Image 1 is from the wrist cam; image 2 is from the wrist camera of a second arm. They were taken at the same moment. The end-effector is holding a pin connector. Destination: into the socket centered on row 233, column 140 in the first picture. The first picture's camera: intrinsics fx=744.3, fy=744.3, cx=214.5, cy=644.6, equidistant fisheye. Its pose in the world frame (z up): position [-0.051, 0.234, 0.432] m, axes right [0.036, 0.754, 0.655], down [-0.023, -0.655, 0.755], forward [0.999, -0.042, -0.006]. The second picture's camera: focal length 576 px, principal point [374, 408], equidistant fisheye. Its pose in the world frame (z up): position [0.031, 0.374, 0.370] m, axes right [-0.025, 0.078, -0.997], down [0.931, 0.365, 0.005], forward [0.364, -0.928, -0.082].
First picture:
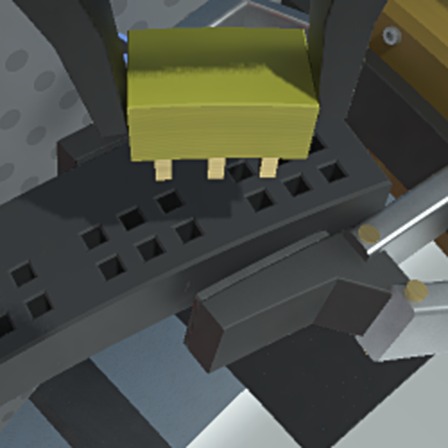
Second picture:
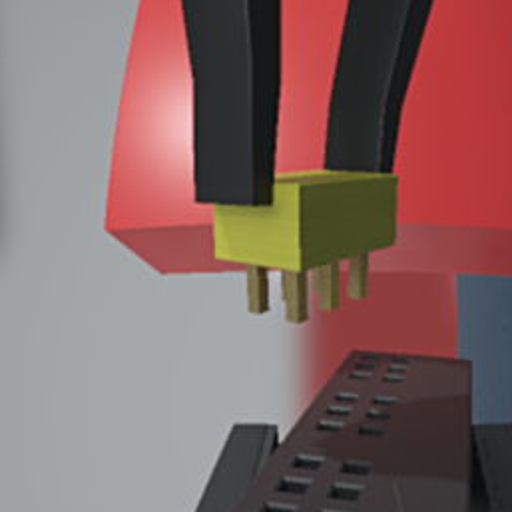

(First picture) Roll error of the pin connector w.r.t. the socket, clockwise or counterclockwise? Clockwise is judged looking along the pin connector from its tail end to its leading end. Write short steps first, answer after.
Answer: Across its leading end, its midline runs from [155, 155] to [271, 153]
Matched to the socket, that would run from [160, 172] to [264, 137]
So it's rolled about 24° clockwise
Final answer: clockwise
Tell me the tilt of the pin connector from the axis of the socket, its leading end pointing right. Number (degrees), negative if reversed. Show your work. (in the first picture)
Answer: Leading end at [213, 153]
20 mm back along its center line: [219, 67]
If it were straight, that would be at [206, 72]
The difference has a component of 13.8 px right
At about 7.38 px/mm, that's 13.8 / 7.38 = 1.9 mm
Its tail end leans asin(1.9 / 20) = 5° that way, so its leading end points left
Final answer: -5
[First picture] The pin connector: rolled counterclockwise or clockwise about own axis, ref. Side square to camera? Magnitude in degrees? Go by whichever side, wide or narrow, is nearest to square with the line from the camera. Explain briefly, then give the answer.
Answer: Across its leading end, its midline runs from [155, 155] to [271, 153]
Square to the camera, that would run from [155, 151] to [271, 158]
So it's rolled about 6° counterclockwise
Final answer: counterclockwise, 6 deg
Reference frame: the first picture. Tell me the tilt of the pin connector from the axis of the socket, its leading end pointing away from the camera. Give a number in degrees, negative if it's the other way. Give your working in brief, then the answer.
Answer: If it were straight, the pin connector would be seen about 37° from end-on
It's seen about 40° from end-on
Its tail end leans 40 - 37 = 3° away from the camera, so its leading end points toward the camera
Final answer: -3
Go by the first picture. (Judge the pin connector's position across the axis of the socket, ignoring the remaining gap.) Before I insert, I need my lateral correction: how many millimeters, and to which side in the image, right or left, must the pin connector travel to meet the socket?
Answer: 14.7 mm, left
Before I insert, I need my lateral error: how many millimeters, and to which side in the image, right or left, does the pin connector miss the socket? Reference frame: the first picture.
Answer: 14.7 mm, right
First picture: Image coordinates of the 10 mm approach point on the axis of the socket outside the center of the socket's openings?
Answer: [132, 205]
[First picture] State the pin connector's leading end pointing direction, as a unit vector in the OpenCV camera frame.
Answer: [-0.04, 0.04, 1.00]
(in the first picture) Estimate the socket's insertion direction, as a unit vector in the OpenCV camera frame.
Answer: [0.04, -0.01, 1.00]
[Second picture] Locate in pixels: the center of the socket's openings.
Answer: [358, 413]
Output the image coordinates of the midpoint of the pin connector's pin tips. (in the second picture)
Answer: [310, 303]
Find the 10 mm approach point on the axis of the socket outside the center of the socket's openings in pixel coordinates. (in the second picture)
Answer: [359, 364]
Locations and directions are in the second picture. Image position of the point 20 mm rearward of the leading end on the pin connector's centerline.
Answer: [309, 182]
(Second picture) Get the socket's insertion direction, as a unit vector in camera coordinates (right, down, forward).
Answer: [-0.04, 0.93, 0.36]
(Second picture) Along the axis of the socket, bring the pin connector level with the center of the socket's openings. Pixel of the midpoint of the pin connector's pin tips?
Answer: [310, 436]
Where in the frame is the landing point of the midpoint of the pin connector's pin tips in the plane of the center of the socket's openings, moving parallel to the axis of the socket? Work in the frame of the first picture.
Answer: [219, 227]
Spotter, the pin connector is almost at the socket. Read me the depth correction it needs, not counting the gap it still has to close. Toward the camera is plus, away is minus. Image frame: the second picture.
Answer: -11.7 mm
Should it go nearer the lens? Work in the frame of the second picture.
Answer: No
